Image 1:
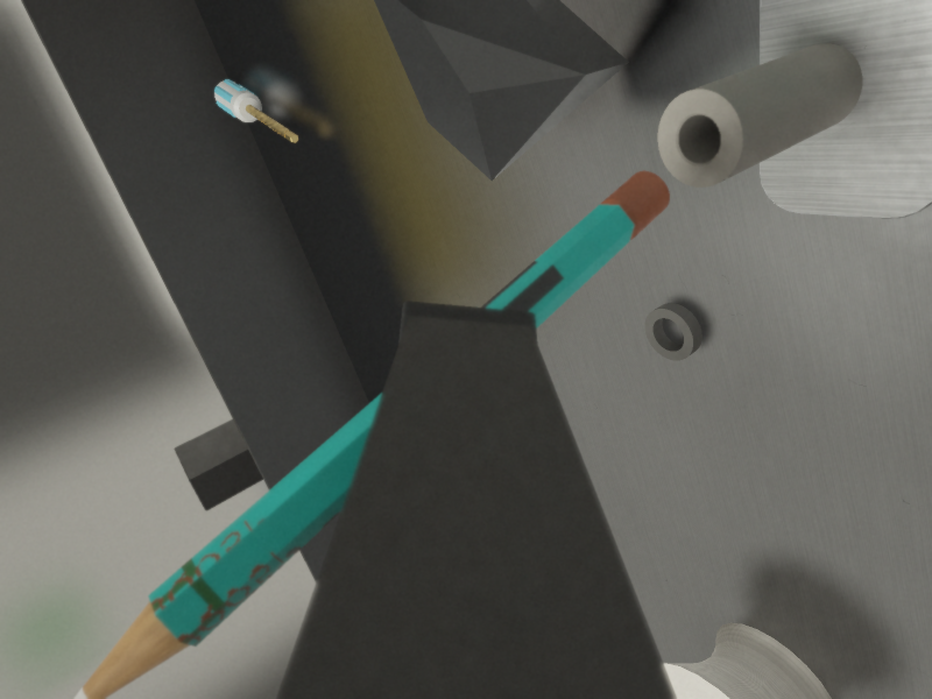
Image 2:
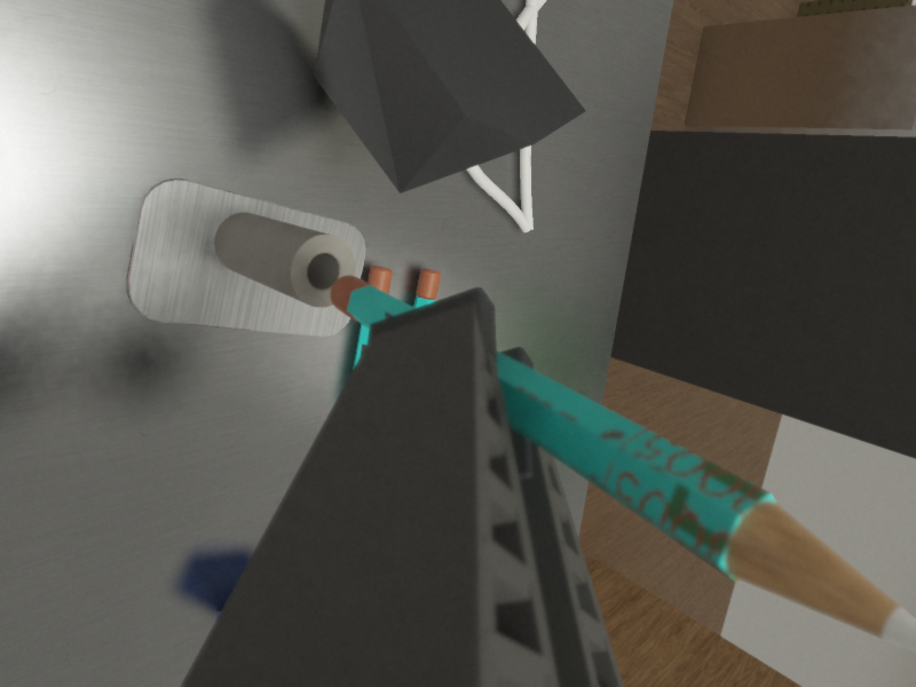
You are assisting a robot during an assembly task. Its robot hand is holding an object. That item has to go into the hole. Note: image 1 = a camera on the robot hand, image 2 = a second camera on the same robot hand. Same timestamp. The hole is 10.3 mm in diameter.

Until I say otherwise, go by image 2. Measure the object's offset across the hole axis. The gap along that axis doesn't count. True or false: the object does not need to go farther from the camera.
False
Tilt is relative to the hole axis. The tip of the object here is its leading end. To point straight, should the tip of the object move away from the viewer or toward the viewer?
toward
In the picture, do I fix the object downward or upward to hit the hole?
Fix it upward in the picture.
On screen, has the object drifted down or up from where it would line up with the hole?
Down
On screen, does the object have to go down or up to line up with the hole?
Up
